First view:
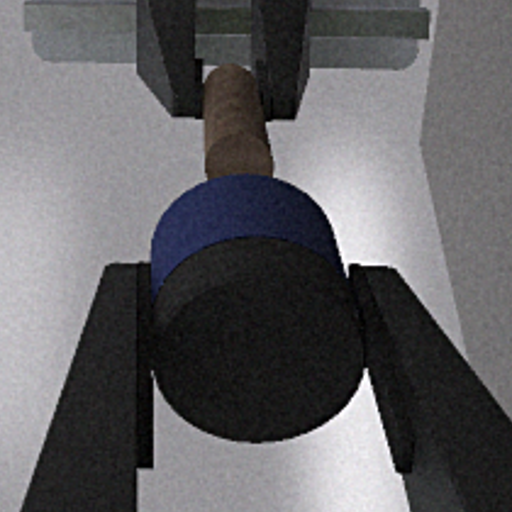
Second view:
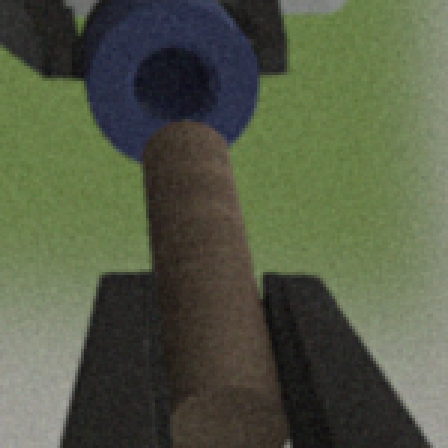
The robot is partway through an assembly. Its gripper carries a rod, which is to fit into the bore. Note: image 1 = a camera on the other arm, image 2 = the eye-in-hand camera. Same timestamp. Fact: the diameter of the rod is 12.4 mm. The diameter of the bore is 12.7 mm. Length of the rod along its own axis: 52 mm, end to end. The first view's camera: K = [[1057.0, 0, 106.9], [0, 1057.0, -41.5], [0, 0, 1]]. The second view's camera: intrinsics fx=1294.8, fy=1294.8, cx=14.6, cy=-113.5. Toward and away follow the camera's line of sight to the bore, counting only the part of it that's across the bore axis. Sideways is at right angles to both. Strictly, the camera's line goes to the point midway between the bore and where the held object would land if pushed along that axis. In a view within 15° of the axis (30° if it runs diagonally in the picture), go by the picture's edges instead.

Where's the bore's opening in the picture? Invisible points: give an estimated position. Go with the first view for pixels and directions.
(242, 252)
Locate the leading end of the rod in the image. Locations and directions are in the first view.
(239, 166)
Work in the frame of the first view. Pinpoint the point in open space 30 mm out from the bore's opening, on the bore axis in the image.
(227, 150)
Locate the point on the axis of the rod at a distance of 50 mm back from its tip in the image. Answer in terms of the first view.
(230, 92)
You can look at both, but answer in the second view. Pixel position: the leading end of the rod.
(185, 160)
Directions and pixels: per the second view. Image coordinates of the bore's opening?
(173, 86)
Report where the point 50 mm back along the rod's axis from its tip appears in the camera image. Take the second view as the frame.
(225, 417)
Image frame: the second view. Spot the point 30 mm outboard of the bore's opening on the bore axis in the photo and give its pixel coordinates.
(202, 147)
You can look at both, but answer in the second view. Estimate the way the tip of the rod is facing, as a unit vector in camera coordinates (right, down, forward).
[0.04, -0.34, 0.94]
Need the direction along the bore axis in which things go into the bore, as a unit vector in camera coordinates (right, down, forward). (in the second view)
[-0.01, -0.13, 0.99]
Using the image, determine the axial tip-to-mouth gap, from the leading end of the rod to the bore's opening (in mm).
28 mm
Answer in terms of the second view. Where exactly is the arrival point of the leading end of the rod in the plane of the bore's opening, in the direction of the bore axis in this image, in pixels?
(160, 100)
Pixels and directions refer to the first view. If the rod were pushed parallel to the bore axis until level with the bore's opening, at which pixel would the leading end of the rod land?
(255, 265)
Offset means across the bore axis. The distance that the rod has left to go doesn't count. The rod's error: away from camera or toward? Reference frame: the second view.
Away from the camera.
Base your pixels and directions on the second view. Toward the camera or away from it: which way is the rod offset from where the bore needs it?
Away
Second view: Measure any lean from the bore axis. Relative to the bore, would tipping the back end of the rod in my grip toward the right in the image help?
Yes
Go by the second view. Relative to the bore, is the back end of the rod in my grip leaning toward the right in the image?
No
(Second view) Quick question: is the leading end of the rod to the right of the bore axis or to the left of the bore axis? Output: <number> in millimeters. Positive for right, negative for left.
-3
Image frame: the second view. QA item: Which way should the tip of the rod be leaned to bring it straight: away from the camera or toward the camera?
The tip should be leaned 10° away from the camera.
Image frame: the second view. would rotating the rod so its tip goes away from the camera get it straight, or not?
yes
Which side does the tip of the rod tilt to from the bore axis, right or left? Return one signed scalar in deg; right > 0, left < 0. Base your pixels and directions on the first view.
-1
